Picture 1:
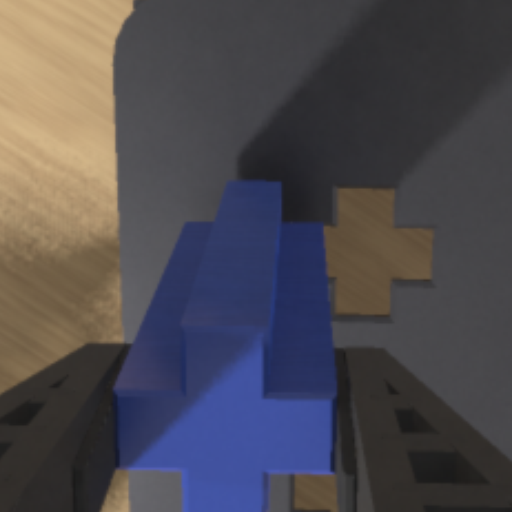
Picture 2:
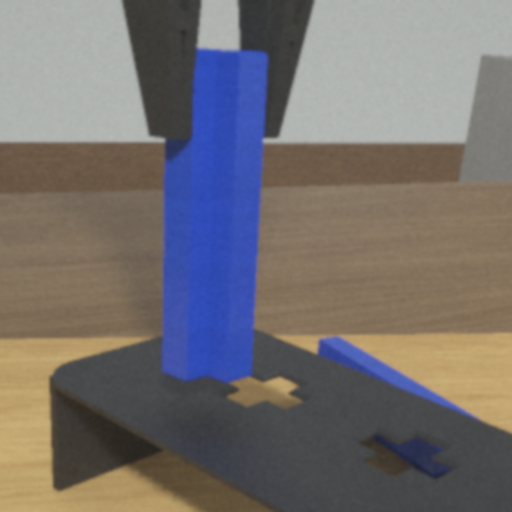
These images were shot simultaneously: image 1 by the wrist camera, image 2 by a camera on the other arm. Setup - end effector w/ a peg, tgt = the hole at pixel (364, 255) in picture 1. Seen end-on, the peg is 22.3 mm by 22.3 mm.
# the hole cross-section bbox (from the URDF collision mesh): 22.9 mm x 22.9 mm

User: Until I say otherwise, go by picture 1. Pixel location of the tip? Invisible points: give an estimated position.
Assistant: [254, 247]
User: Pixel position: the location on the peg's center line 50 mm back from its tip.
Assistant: [237, 352]
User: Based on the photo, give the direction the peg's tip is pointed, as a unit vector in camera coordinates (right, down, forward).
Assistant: [0.04, -0.23, 0.97]
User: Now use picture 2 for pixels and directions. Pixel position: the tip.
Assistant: [207, 369]
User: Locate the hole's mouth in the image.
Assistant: [264, 387]
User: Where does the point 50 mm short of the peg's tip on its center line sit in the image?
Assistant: [213, 162]
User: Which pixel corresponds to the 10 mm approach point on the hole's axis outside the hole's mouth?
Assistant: [267, 352]
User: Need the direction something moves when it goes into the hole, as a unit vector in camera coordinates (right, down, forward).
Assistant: [-0.09, 0.89, 0.45]
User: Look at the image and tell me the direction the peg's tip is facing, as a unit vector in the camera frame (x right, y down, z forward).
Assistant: [-0.06, 0.92, 0.38]
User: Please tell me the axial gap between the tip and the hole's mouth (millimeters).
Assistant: 8.5 mm
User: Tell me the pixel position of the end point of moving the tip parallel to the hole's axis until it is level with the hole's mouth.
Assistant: [205, 400]
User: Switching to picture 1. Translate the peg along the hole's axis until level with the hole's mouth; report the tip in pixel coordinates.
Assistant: [258, 231]
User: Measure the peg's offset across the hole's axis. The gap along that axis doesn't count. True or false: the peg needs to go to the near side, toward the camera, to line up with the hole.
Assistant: False
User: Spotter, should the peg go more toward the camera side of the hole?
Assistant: No
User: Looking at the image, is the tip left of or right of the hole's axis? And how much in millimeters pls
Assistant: Left, 18.4 mm
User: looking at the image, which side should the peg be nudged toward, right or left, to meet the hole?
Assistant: right
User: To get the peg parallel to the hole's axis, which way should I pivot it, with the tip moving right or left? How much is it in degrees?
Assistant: Right, 2 degrees
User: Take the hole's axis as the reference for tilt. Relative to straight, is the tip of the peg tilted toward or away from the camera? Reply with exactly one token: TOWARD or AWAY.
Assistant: AWAY
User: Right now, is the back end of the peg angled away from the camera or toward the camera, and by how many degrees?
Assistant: Toward the camera, 4 degrees
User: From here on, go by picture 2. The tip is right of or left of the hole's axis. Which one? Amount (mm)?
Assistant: Left, 15.1 mm
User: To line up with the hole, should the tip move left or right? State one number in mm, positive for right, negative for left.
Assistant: +15.1
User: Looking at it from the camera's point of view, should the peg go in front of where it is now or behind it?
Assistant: behind
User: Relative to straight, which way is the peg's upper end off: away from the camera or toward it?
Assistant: Its upper end is off away from the camera.
